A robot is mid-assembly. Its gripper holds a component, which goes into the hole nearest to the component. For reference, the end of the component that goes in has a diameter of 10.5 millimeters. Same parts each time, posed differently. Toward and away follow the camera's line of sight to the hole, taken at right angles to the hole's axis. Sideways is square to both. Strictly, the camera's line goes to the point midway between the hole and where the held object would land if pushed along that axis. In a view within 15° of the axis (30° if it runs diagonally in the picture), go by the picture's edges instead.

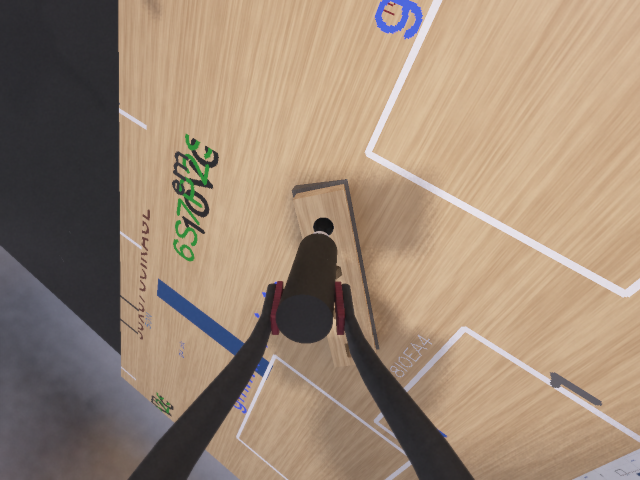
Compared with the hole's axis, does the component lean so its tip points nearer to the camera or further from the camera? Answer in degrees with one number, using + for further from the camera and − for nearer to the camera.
0
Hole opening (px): (323, 227)
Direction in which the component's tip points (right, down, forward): [0.08, -0.37, 0.93]
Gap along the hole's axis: 28 mm

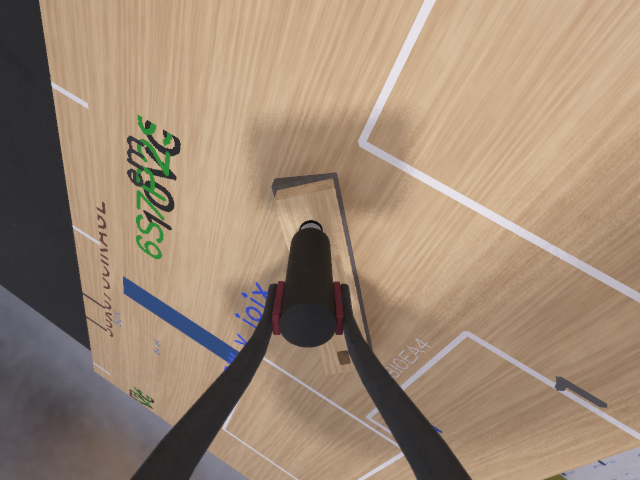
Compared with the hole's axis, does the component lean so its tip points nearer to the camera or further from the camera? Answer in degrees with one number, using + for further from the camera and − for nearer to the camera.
0
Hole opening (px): (311, 231)
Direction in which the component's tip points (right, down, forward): [0.00, -0.46, 0.89]
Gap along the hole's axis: 1 mm

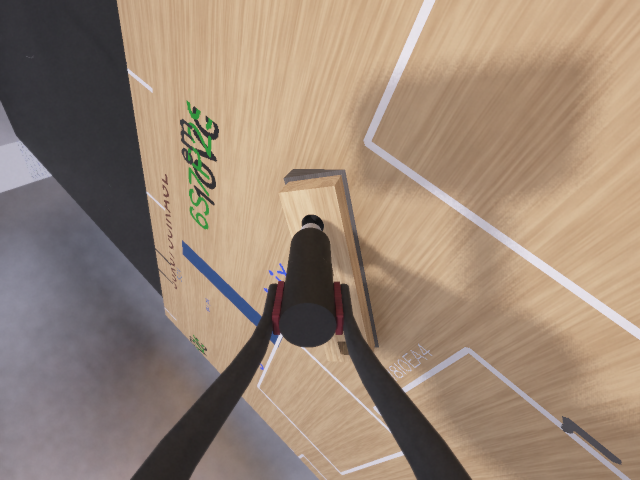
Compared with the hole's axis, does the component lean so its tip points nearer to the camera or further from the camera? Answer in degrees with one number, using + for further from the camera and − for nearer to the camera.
11
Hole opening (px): (312, 224)
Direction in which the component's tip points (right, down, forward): [0.00, -0.46, 0.89]
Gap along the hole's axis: 8 mm
